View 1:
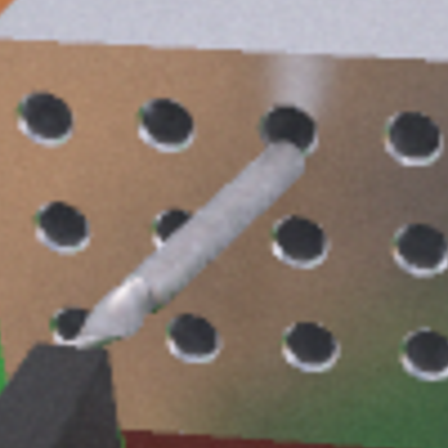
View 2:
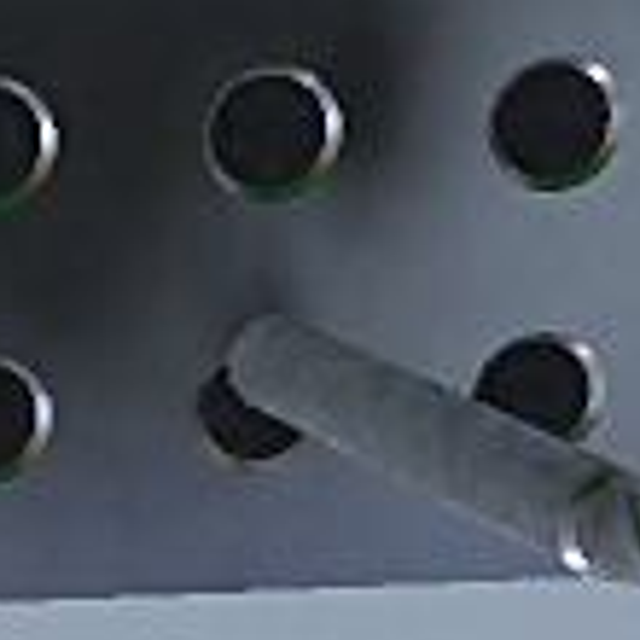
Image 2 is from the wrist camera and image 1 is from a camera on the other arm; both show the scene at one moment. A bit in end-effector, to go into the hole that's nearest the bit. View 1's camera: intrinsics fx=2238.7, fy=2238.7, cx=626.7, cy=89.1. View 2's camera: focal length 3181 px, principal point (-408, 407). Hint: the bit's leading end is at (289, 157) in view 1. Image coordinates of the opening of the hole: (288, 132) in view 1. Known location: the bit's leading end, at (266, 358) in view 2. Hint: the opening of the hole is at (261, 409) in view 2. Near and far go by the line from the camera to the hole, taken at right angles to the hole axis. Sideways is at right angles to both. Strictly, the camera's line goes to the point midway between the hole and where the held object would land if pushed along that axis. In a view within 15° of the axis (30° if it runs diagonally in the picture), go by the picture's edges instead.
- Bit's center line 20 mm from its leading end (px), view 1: (177, 261)
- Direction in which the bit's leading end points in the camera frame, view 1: [0.39, -0.45, 0.80]
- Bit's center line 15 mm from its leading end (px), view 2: (451, 447)
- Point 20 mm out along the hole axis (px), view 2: (391, 565)
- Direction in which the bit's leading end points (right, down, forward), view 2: [-0.29, -0.25, 0.92]
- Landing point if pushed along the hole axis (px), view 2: (263, 355)
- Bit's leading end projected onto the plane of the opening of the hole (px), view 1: (290, 154)
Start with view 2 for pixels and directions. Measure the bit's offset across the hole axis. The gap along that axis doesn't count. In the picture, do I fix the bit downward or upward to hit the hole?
Fix it downward in the picture.
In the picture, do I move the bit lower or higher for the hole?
Move it lower in the picture.
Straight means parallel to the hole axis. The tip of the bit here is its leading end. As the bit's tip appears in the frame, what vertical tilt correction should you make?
Tip tilted up
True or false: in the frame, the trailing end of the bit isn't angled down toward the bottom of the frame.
True
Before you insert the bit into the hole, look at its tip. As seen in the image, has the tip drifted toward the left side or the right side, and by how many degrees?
The left side, 14 degrees
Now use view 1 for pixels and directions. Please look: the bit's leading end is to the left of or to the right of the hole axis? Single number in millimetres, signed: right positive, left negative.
+1.3
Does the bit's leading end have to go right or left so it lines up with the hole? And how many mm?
Left, 1.3 mm
